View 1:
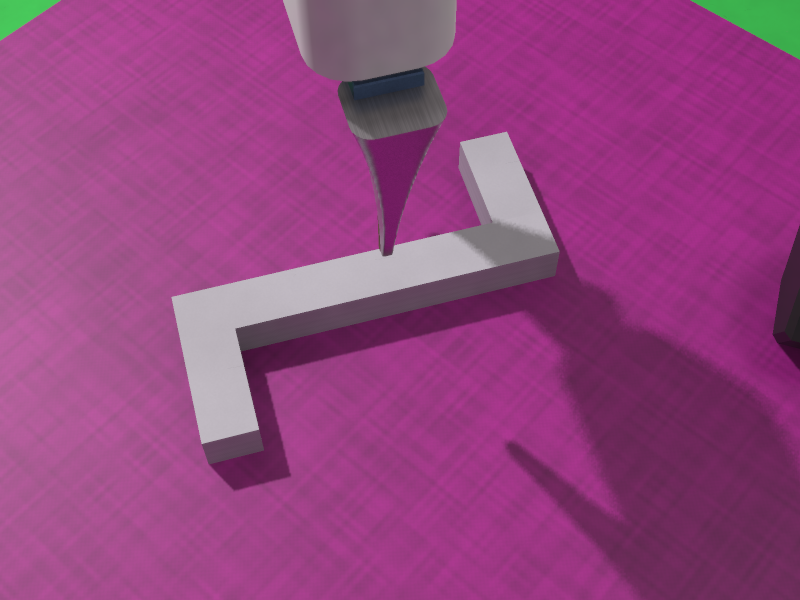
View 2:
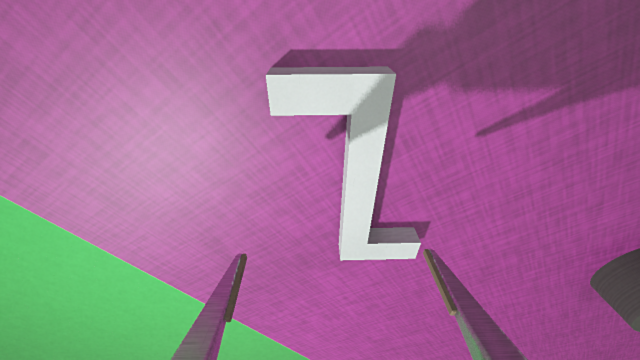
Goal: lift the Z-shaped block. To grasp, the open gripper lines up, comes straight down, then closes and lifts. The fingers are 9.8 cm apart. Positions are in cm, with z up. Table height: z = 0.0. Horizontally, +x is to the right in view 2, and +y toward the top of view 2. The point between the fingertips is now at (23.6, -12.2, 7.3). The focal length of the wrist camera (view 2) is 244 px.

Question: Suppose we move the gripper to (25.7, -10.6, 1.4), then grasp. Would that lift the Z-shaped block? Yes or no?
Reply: Yes
